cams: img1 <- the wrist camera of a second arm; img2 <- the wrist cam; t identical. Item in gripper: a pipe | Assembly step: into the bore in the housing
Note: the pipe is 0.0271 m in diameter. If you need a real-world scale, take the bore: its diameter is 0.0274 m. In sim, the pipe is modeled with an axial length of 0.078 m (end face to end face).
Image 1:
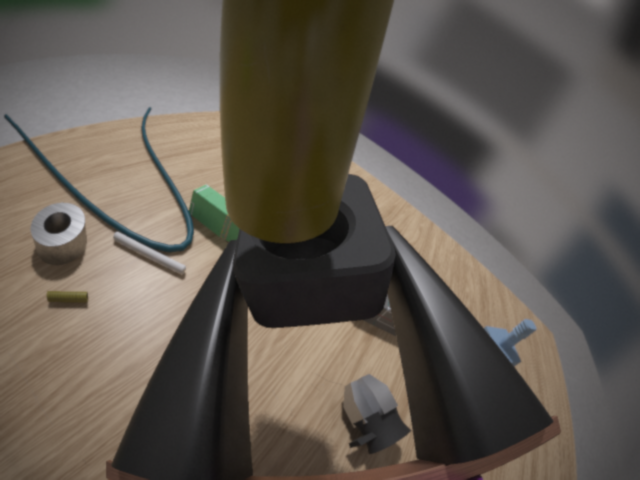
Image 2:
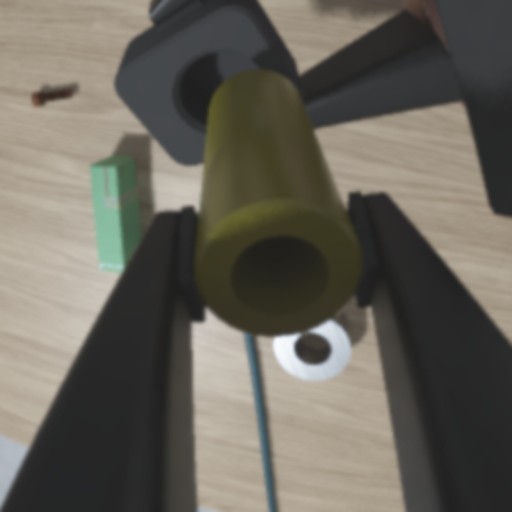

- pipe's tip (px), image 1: (282, 199)
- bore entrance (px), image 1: (302, 221)
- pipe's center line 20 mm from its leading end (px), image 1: (290, 123)
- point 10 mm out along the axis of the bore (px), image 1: (299, 192)
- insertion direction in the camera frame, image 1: [0.05, 0.74, 0.67]
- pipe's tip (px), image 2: (256, 115)
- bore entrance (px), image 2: (223, 94)
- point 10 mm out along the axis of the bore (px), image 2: (222, 112)
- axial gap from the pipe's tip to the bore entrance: 14 mm
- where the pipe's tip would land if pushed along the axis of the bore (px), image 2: (254, 90)
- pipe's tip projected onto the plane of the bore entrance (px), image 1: (289, 243)
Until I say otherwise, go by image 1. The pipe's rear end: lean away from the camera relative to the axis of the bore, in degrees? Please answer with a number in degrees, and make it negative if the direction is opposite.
-8
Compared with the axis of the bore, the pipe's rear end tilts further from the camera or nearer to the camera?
nearer
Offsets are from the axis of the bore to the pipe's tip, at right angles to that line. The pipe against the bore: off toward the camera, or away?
toward the camera
